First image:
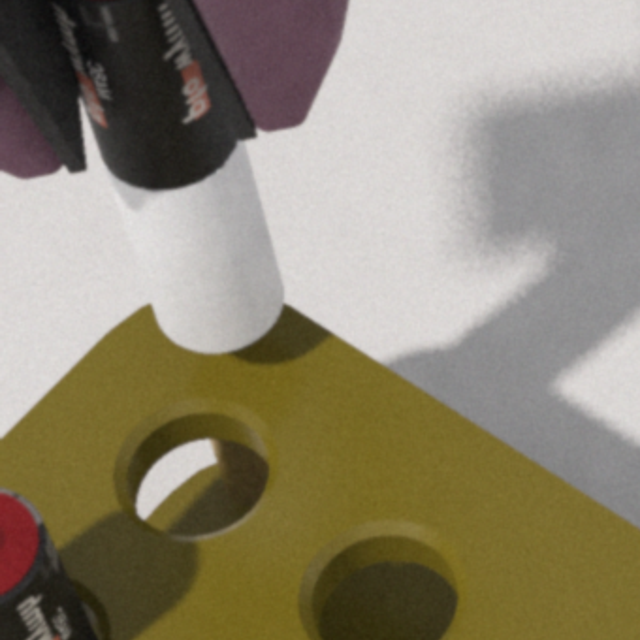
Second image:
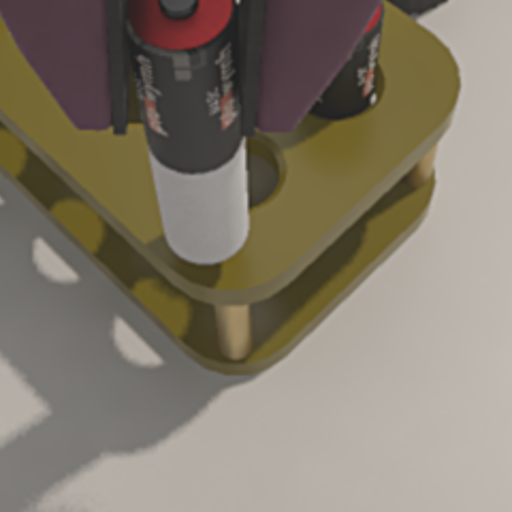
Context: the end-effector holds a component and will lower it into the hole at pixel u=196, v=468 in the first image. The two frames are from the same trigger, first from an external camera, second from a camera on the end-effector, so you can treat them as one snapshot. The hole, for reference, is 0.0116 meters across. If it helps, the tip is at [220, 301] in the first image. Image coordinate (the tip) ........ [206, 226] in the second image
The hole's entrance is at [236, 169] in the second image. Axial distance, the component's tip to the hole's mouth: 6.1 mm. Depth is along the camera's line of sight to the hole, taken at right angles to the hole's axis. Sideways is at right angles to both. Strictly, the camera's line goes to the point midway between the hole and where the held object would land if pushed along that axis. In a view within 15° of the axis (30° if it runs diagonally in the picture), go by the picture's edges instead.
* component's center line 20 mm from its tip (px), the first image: [175, 154]
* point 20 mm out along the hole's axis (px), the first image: [148, 334]
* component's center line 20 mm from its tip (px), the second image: [196, 144]
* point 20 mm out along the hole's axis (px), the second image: [231, 86]
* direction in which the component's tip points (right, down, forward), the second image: [0.10, 0.51, 0.85]
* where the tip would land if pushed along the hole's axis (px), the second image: [209, 248]
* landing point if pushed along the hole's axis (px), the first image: [233, 341]
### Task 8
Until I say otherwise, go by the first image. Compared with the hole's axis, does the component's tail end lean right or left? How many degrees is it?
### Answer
0°
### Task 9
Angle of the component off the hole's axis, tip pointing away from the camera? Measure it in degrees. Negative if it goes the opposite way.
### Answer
0
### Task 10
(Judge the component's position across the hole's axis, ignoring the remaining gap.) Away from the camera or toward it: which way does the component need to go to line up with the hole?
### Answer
toward
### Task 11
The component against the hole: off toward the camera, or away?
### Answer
away
